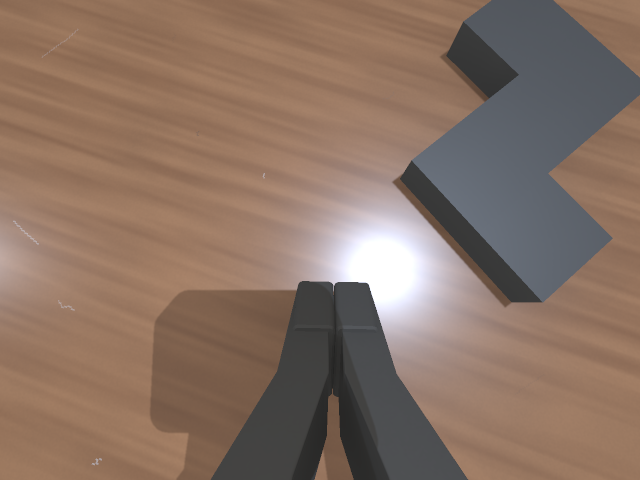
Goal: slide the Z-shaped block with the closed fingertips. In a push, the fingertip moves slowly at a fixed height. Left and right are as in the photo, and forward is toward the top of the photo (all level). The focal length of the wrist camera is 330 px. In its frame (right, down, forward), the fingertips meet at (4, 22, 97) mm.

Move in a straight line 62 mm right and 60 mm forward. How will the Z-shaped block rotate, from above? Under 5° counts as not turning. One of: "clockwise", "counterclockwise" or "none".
none
